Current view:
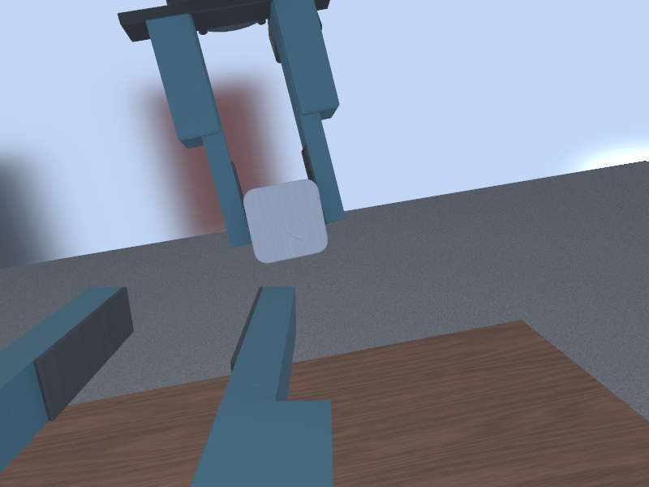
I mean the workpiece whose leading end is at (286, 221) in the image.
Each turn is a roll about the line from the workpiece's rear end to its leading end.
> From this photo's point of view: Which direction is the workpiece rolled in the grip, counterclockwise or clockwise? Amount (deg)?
clockwise, 3 deg
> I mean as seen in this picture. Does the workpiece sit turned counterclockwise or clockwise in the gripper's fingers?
clockwise
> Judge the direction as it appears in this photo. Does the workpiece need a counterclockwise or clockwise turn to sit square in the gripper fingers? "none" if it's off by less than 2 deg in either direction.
counterclockwise
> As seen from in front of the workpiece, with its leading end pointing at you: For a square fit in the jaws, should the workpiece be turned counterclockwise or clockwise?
counterclockwise
